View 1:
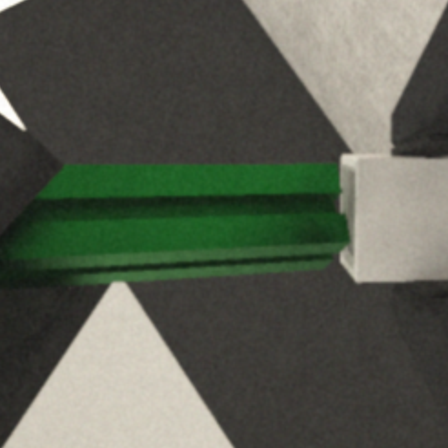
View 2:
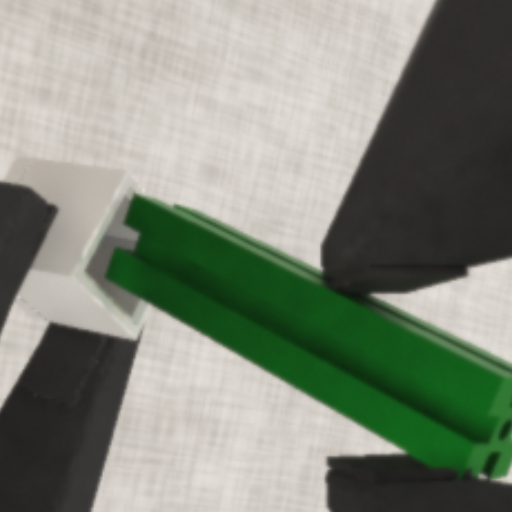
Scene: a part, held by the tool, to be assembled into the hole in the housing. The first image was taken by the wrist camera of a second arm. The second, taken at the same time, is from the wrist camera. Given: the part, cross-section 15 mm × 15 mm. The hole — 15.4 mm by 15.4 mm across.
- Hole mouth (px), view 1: (347, 214)
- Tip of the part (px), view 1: (330, 217)
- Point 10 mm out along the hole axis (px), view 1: (292, 214)
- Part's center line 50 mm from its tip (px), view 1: (35, 228)
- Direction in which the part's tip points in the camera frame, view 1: [0.90, -0.03, 0.44]
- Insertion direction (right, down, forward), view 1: [0.98, 0.00, 0.19]
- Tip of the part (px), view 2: (151, 242)
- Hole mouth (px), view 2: (133, 258)
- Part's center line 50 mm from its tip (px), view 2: (376, 361)
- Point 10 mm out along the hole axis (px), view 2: (180, 266)
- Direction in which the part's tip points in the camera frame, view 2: [-0.76, -0.41, 0.50]
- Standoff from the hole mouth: 3 mm
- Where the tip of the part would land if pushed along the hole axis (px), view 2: (138, 240)
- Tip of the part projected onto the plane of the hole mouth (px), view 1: (345, 217)
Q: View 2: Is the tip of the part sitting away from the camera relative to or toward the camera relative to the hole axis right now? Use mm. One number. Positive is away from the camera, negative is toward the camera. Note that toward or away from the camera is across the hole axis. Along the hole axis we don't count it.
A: 1
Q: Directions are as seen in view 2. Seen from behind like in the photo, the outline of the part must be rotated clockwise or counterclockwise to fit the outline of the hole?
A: clockwise
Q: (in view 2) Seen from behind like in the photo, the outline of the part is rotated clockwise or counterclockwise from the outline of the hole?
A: counterclockwise
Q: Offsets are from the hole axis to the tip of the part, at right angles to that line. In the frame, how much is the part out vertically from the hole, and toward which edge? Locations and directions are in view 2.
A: 3 mm, toward the top edge
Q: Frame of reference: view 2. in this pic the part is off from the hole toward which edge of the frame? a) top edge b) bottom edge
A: a
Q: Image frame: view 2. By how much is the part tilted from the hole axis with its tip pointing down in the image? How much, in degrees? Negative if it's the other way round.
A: -14
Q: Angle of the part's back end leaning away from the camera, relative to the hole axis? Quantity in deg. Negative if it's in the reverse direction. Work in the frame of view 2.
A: -8
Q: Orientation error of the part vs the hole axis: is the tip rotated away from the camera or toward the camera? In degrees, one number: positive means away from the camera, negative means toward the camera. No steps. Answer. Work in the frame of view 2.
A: 8
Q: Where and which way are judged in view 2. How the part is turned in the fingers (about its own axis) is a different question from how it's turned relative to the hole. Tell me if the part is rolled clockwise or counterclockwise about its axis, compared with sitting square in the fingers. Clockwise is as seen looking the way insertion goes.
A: Clockwise
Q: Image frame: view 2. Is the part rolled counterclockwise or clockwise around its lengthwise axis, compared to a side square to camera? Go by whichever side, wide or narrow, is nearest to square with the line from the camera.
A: Counterclockwise
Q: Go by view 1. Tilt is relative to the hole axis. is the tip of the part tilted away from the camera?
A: yes
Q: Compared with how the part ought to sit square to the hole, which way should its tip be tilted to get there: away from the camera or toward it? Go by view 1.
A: Toward it
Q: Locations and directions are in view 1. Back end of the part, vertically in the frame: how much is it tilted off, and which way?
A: 2°, down
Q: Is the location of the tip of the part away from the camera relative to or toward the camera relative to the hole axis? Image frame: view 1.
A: Away
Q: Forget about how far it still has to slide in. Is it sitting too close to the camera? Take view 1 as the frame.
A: No
